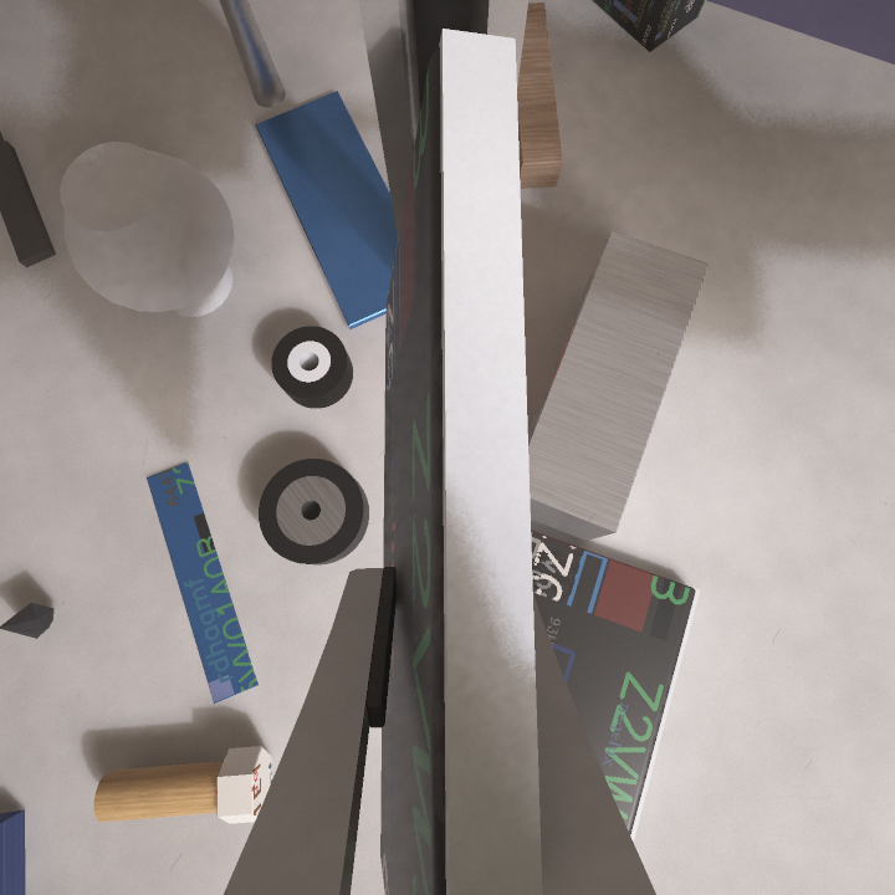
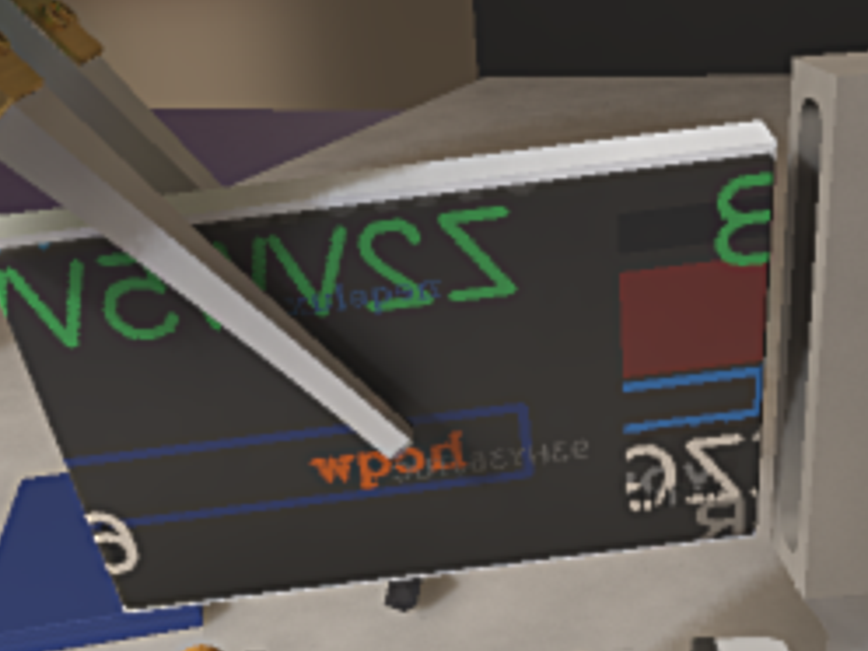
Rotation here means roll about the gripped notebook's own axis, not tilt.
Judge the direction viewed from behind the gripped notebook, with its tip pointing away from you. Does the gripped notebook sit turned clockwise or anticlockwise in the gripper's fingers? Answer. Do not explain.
Clockwise
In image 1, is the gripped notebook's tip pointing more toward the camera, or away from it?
Away
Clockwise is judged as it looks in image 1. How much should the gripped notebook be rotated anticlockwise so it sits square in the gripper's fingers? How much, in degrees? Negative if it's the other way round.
+10.6
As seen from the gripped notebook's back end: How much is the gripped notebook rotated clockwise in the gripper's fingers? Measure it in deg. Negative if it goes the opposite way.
+10.6
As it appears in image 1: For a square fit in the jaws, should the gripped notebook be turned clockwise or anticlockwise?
Anticlockwise
